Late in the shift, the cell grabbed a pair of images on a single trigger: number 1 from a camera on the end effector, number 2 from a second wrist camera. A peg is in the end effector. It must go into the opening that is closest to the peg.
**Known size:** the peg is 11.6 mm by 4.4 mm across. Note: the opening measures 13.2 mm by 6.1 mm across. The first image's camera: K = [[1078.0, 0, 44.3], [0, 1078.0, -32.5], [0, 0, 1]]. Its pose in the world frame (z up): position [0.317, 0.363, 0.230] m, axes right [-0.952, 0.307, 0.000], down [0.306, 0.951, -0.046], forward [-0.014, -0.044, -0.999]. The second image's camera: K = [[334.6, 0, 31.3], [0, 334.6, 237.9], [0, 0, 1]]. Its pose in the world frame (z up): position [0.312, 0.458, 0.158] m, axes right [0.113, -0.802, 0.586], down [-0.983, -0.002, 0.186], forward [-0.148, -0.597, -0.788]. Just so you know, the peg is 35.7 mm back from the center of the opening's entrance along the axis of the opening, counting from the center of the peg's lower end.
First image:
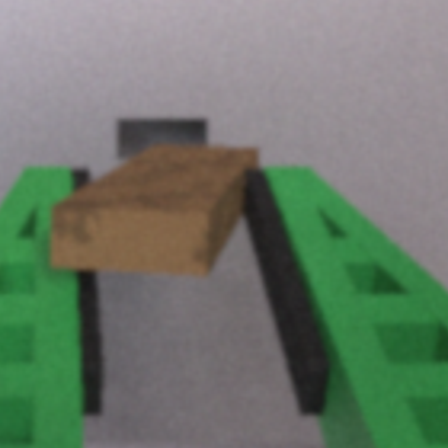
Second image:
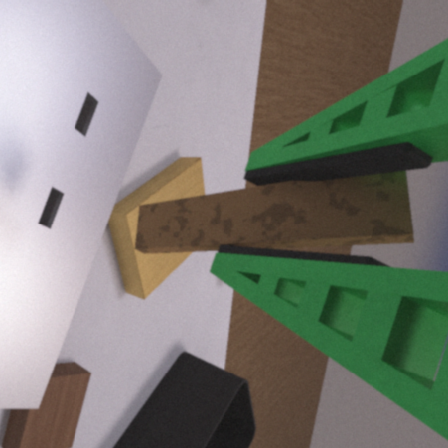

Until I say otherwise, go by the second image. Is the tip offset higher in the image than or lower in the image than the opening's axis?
lower
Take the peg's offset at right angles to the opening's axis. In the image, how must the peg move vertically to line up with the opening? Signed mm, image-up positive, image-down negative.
+1 mm
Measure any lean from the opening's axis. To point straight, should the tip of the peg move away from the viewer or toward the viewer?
away
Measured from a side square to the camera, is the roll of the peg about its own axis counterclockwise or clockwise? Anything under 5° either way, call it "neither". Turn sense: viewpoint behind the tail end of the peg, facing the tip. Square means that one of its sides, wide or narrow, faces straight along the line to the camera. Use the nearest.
clockwise
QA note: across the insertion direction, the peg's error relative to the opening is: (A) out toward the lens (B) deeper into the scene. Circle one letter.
B
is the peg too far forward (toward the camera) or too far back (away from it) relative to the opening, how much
too far back, 1 mm
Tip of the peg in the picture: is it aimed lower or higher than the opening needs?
lower
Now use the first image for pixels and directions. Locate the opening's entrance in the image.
[162, 139]
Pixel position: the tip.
[206, 165]
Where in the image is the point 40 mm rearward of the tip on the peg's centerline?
[140, 228]
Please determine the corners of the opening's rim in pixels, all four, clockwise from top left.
[117, 118], [208, 118], [208, 160], [117, 159]
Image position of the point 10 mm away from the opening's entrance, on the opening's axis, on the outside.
[170, 147]
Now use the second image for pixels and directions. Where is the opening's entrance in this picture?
[51, 208]
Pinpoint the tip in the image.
[141, 229]
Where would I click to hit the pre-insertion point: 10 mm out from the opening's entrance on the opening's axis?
[71, 211]
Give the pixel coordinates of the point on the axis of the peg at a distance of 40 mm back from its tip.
[363, 207]
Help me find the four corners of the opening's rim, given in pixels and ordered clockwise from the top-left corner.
[51, 186], [64, 193], [50, 229], [37, 223]
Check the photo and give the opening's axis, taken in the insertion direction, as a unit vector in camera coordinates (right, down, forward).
[-0.59, -0.19, 0.79]
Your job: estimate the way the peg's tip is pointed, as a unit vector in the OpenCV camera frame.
[-0.67, 0.07, 0.74]
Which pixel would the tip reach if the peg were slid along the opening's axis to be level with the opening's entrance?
[52, 212]
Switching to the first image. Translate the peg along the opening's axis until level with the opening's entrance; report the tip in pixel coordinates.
[169, 132]
